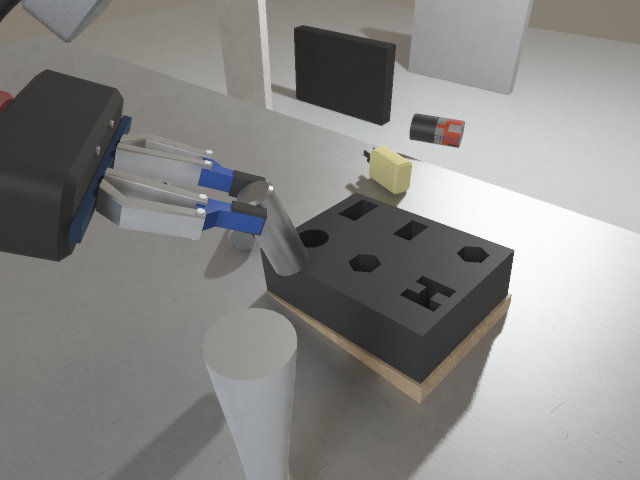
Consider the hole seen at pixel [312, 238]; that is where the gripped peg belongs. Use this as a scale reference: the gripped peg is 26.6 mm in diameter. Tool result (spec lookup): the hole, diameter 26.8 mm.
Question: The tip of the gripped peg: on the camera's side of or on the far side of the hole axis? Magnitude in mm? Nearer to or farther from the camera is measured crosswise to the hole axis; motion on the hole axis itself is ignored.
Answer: Camera's side, 40.2 mm
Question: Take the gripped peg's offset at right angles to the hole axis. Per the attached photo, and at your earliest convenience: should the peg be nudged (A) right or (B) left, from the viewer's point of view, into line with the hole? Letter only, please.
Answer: A
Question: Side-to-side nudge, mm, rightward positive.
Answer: 16.9 mm
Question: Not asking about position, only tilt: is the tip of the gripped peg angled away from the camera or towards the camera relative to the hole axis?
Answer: Away
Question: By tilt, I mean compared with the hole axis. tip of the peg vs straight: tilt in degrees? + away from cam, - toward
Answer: +5.5°
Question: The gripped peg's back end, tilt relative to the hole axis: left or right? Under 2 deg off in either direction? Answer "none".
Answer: Left
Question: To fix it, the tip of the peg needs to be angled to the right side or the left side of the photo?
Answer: It needs to be angled to the left side.
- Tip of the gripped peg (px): (292, 264)
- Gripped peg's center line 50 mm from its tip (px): (263, 212)
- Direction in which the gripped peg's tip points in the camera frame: [0.35, 0.72, 0.60]
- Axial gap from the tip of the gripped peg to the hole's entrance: 5.7 mm
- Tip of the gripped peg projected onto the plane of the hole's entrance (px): (293, 270)
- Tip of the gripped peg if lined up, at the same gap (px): (311, 232)
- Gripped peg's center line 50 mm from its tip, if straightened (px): (284, 203)
